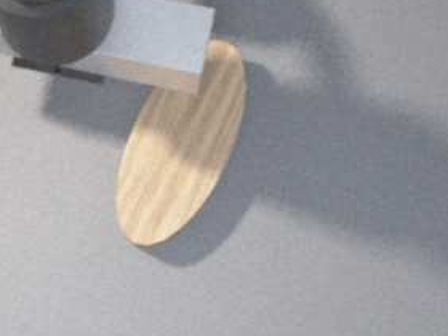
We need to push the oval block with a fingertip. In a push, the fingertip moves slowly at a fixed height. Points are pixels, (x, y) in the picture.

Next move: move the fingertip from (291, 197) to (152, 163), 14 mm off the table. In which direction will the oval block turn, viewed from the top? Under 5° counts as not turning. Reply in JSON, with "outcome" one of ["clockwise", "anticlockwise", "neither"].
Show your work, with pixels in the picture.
In the picture, it goes mostly left.
The center of mass is at (180, 146).
The push's line passes below the center of mass.
Pushing left, below the center of mass, turns it clockwise.
Answer: {"outcome": "clockwise"}
